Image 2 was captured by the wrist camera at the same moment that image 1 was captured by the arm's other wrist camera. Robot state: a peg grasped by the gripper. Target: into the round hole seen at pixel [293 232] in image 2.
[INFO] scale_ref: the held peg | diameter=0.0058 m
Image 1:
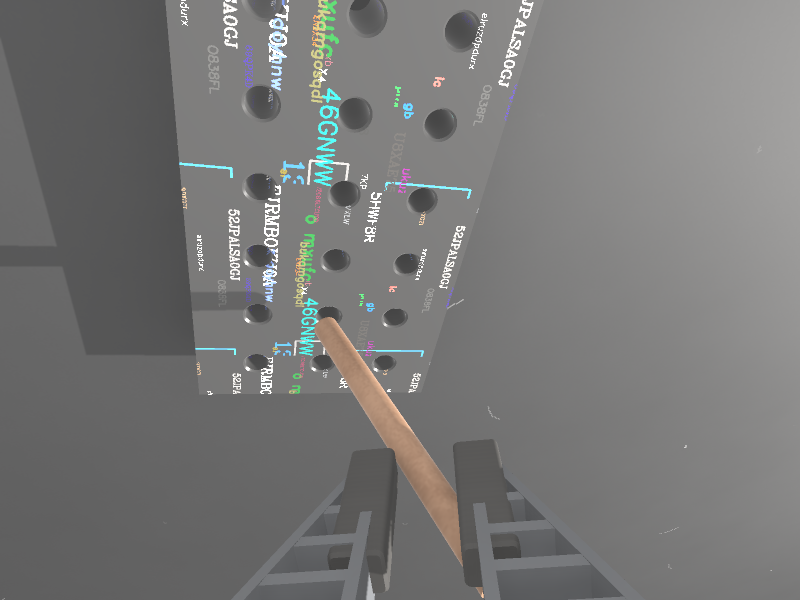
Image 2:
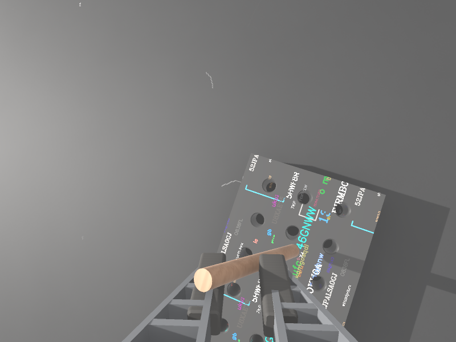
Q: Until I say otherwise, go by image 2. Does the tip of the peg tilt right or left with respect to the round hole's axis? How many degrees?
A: Right, 19.4 degrees
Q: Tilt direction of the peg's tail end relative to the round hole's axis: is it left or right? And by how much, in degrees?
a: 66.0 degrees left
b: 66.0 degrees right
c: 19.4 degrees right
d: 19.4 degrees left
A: d
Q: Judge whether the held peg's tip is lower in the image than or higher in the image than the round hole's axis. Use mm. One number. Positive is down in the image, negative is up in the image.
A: +7
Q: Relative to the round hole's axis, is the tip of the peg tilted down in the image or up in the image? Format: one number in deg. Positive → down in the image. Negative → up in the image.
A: +0.7
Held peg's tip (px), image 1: [325, 326]
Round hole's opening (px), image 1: [328, 316]
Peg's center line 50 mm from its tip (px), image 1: [432, 487]
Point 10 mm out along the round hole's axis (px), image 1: [330, 342]
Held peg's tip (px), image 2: [293, 250]
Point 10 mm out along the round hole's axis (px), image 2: [293, 234]
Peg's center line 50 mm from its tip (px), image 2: [239, 268]
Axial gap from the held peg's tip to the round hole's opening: 11 mm
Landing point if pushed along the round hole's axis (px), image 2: [292, 247]
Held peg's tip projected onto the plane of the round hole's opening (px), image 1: [322, 297]
